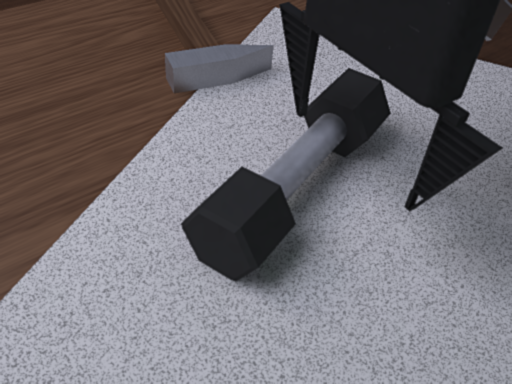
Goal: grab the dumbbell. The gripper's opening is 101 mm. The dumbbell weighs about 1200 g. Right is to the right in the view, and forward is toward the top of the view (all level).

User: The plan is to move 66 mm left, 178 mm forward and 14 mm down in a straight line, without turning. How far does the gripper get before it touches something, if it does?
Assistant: About 114 mm
